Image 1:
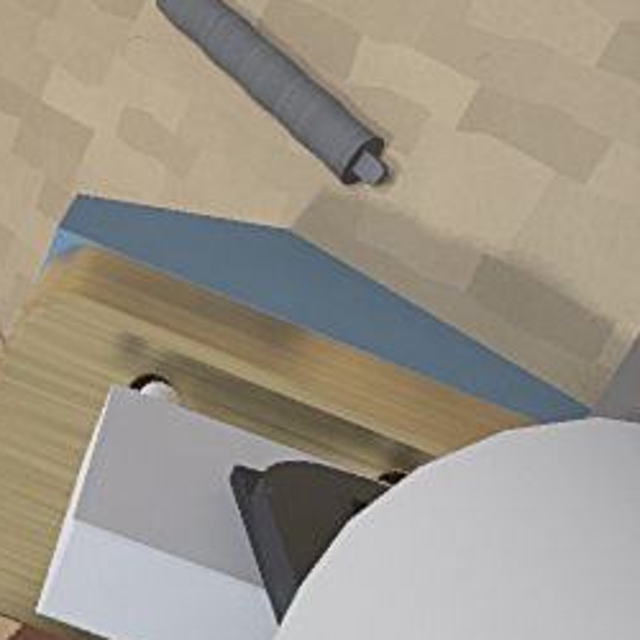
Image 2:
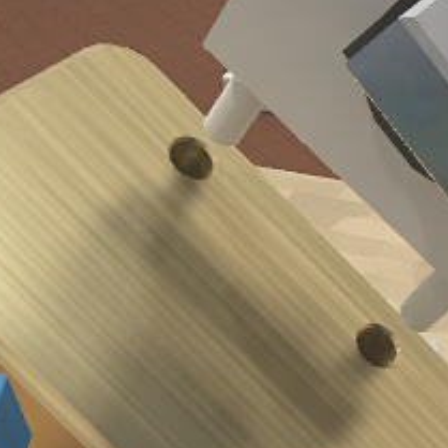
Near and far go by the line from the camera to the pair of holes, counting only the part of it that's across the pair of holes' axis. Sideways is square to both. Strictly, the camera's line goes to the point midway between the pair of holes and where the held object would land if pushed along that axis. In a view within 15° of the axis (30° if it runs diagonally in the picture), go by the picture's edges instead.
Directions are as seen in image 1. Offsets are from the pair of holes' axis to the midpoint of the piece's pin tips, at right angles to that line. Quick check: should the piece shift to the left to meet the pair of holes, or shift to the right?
It should shift to the left.

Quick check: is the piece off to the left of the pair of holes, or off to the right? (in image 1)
It's off to the right.

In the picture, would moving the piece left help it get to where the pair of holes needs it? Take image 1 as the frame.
Yes

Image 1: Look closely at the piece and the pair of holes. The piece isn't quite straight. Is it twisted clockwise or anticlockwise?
anticlockwise

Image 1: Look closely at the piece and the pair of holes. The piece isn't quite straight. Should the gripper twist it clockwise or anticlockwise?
clockwise

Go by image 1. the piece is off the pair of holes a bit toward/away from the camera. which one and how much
toward, 1.8 mm
